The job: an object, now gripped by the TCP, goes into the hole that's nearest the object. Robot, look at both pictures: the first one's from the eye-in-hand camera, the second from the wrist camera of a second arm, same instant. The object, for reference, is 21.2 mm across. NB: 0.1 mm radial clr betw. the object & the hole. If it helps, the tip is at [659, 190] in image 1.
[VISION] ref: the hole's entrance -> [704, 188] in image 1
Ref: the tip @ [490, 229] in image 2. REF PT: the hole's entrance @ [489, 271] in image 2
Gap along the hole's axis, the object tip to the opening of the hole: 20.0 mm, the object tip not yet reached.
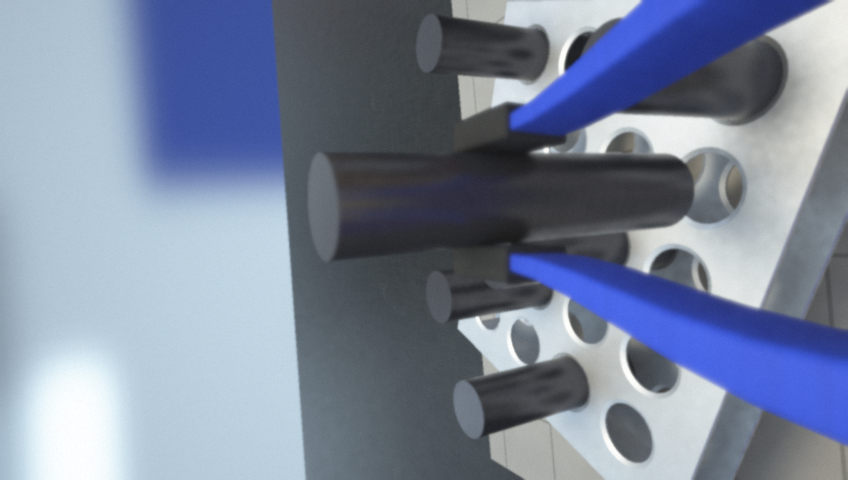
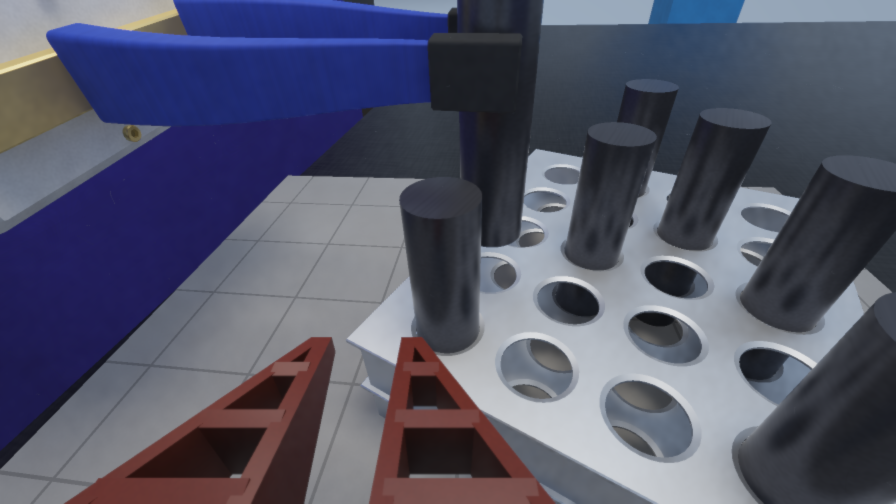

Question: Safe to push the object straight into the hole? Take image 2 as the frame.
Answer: Yes. It's lined up and straight, so guide it straight in.
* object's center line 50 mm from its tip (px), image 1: [517, 197]
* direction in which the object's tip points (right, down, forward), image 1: [0.89, -0.08, 0.45]
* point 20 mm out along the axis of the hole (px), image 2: [490, 229]
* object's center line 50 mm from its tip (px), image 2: [496, 81]
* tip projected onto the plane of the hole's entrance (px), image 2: [489, 271]
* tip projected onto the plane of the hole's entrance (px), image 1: [704, 188]
